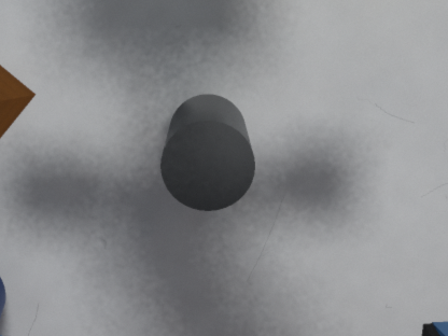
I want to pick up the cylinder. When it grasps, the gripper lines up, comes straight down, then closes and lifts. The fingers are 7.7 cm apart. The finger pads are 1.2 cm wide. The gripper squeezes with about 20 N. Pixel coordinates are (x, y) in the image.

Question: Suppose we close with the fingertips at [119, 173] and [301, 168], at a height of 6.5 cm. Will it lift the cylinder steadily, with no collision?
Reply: No.
